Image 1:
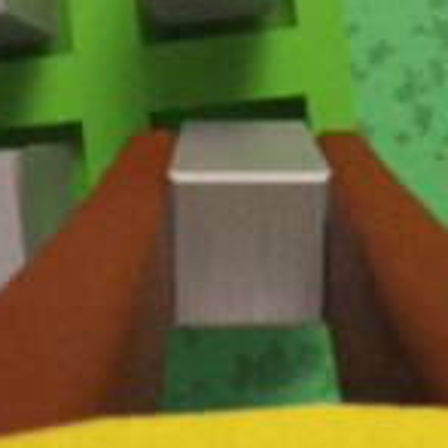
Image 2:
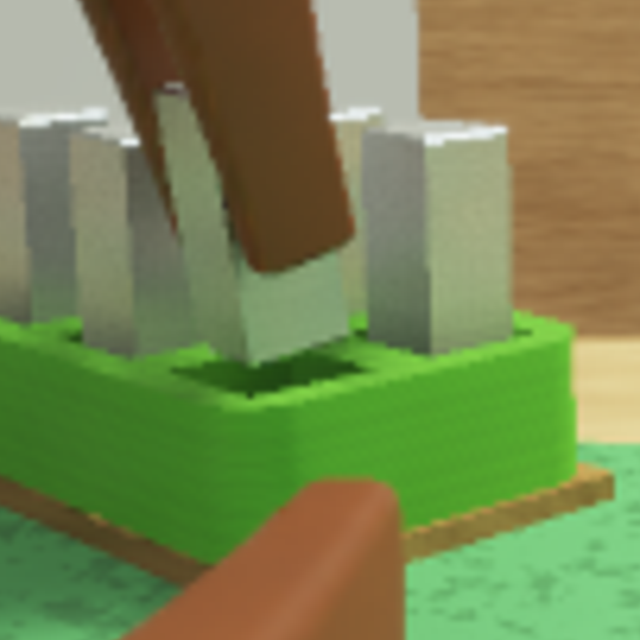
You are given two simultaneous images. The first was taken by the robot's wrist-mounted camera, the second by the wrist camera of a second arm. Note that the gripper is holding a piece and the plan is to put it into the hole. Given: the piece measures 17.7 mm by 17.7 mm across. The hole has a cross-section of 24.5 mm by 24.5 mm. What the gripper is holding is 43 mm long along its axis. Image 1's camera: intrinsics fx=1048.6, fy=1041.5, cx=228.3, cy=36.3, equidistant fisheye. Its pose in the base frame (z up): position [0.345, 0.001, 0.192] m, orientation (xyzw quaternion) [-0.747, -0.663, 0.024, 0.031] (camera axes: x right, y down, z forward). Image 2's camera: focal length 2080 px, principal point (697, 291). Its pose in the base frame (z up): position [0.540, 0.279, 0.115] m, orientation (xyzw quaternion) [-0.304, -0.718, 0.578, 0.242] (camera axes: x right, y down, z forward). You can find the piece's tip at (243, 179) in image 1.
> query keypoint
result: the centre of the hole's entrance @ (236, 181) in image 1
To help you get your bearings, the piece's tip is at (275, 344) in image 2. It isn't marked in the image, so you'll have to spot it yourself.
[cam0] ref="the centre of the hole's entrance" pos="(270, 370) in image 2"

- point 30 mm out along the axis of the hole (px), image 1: (239, 196)
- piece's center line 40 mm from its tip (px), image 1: (248, 245)
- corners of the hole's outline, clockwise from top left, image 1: (148, 112), (306, 93), (325, 249), (167, 268)
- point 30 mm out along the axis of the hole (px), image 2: (261, 186)
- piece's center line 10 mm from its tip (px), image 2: (265, 285)
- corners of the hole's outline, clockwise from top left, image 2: (162, 370), (289, 344), (378, 369), (249, 398)
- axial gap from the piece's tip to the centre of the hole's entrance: 4.4 mm
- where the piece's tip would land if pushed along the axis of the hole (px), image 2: (277, 370)
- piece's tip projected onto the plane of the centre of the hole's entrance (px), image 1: (243, 177)
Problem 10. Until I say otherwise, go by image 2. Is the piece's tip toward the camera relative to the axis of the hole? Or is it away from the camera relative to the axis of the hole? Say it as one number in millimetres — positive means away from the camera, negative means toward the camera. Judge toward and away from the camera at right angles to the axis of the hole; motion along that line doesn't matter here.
-0.6
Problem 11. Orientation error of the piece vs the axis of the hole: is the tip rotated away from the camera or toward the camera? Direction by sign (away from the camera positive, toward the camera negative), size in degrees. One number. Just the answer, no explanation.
+3.1
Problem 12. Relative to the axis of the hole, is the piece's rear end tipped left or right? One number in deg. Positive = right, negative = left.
-6.7
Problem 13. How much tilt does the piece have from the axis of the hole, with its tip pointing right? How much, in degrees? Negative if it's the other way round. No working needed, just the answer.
+6.7
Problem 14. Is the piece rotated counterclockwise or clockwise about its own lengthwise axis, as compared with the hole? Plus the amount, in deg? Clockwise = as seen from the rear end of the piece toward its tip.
clockwise, 6.8°
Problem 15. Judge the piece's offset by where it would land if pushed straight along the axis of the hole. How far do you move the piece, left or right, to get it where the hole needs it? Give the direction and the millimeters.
1.0 mm left
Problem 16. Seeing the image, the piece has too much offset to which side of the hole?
The right
